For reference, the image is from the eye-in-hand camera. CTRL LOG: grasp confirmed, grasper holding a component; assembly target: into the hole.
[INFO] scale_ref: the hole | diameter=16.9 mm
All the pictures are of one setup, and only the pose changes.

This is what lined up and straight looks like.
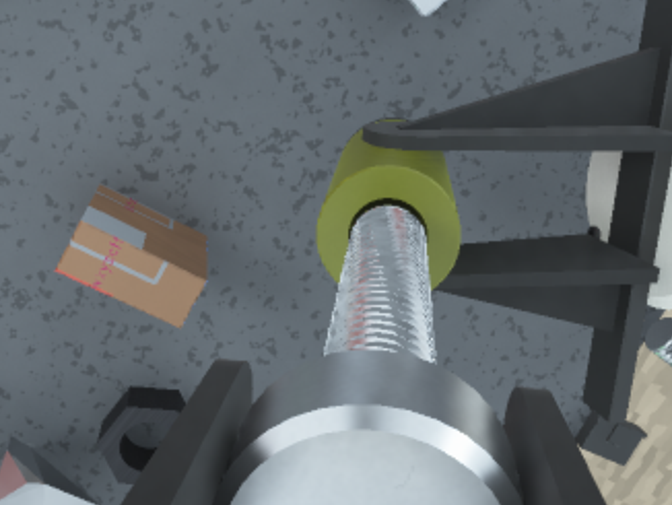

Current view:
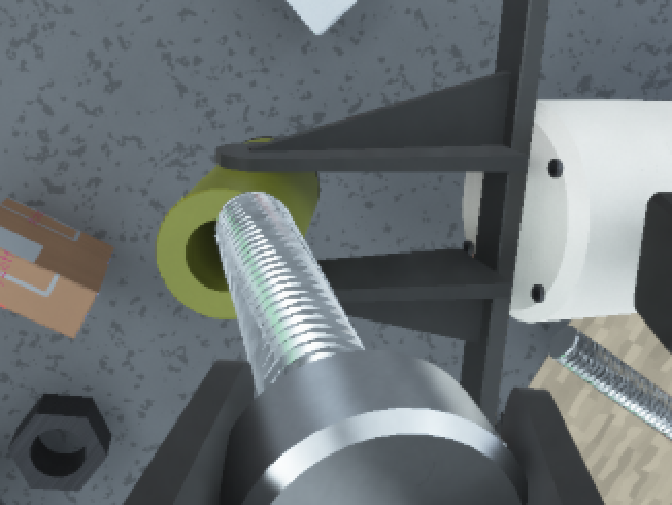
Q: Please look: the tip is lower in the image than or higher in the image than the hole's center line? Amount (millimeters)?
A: Higher, 10 mm
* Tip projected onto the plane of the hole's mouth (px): (260, 215)
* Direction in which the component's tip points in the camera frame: [-0.20, -0.32, 0.93]
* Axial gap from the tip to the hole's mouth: 9 mm

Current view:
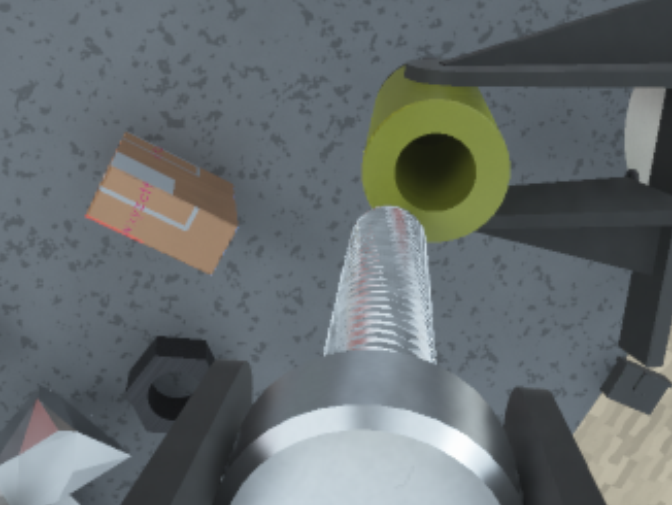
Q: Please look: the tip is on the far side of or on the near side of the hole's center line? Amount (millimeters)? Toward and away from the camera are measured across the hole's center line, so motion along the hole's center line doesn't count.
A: Far side, 13 mm
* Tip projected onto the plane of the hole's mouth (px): (388, 233)
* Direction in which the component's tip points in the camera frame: [0.10, -0.29, 0.95]
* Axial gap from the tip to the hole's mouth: 5 mm

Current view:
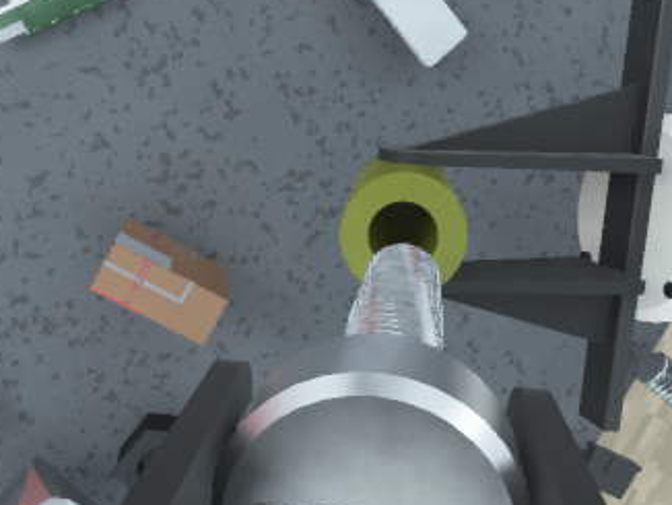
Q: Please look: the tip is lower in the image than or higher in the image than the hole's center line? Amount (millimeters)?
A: Lower, 4 mm
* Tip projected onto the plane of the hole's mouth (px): (401, 254)
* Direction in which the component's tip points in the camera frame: [0.14, -0.18, 0.97]
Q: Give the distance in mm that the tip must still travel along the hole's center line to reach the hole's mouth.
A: Hard to tell from nearly end-on: about 16 to 37 mm. A side view would help.

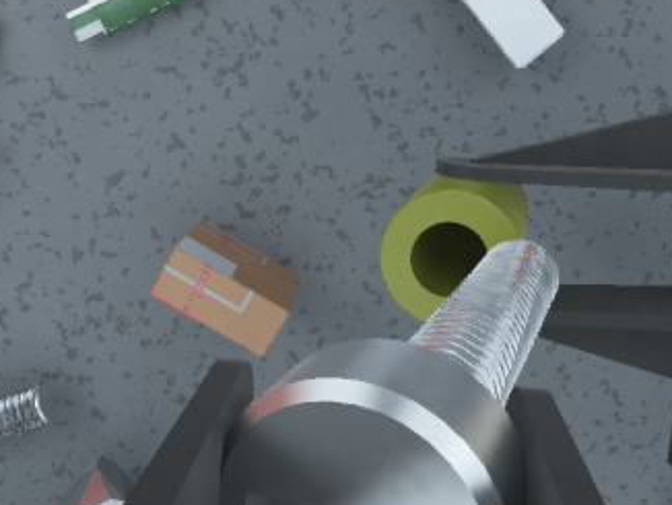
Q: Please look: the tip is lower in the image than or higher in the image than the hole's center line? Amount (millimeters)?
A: Lower, 1 mm
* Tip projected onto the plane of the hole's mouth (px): (520, 267)
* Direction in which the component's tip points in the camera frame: [0.38, -0.20, 0.90]
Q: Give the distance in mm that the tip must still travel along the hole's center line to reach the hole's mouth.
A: Hard to tell from nearly end-on: about 0 to 18 mm. A side view would help.

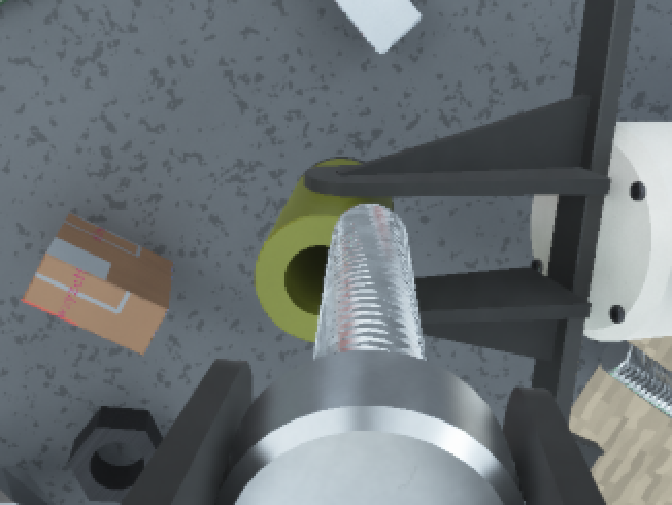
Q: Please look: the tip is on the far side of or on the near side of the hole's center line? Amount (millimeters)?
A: Near side, 15 mm
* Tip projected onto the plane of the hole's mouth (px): (370, 226)
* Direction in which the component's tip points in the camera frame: [0.06, -0.29, 0.96]
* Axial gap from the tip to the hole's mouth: 9 mm

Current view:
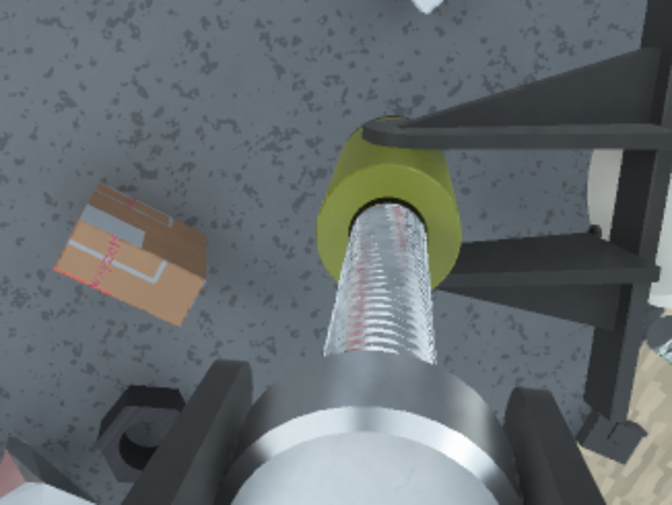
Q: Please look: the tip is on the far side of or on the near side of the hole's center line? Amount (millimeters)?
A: 0 mm
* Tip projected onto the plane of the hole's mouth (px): (387, 235)
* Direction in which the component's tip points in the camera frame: [0.10, -0.29, 0.95]
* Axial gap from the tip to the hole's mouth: 2 mm

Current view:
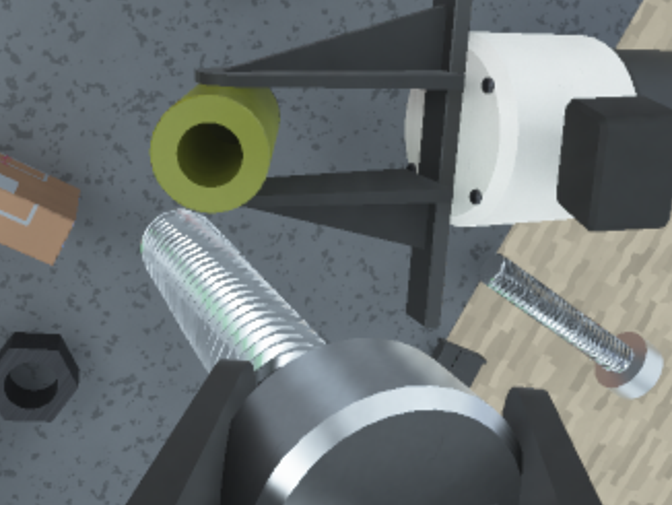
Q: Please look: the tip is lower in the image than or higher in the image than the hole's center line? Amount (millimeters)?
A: Lower, 9 mm
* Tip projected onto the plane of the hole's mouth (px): (206, 191)
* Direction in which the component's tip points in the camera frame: [-0.36, -0.27, 0.90]
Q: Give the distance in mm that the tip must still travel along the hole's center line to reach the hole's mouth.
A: Hard to tell from nearly end-on: about 36 to 59 mm. A side view would help.
